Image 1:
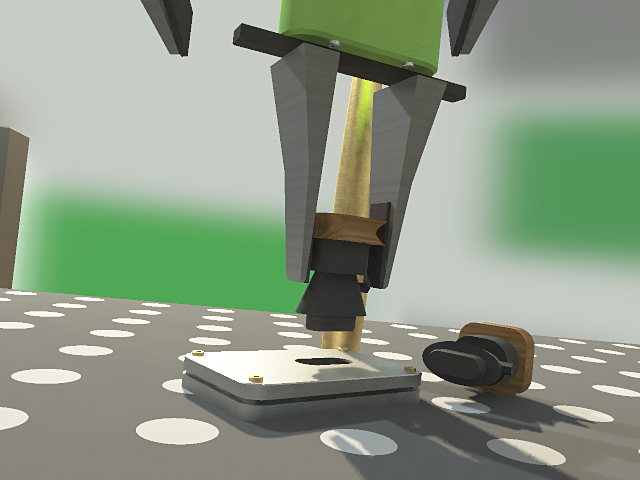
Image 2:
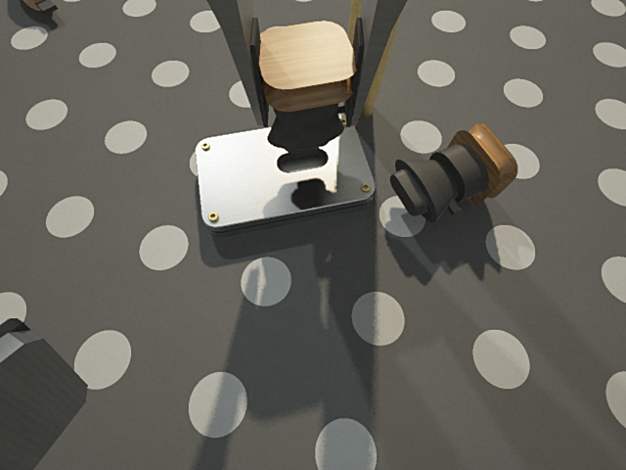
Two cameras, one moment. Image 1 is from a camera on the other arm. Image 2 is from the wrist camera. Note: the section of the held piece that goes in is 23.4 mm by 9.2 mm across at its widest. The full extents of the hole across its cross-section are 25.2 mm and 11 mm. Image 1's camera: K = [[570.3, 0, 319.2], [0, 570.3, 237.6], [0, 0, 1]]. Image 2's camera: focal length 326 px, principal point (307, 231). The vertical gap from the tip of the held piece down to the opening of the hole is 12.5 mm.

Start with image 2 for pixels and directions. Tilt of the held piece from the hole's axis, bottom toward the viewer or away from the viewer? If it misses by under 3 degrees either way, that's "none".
none
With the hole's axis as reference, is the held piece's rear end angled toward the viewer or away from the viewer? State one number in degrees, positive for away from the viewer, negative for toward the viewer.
0
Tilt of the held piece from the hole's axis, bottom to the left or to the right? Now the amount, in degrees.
0 degrees
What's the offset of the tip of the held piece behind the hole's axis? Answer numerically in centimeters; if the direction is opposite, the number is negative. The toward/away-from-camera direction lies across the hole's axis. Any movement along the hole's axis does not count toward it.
+0.09
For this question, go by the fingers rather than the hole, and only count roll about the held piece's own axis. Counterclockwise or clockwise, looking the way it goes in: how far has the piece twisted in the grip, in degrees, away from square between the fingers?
counterclockwise, 13 degrees
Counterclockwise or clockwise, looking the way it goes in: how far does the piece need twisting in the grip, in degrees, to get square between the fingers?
clockwise, 13 degrees
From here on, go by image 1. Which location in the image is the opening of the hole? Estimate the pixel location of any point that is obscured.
(324, 361)
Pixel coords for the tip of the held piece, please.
(330, 329)
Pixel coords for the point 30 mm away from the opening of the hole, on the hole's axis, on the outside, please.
(331, 286)
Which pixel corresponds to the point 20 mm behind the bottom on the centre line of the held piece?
(335, 280)
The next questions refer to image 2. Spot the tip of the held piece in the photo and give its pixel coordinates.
(305, 142)
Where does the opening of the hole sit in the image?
(302, 160)
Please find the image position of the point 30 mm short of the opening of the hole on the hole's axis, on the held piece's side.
(301, 116)
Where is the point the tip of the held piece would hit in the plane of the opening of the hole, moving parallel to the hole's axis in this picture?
(306, 158)
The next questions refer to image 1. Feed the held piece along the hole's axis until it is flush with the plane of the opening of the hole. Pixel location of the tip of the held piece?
(327, 360)
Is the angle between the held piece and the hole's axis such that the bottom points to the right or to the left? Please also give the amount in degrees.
0 degrees
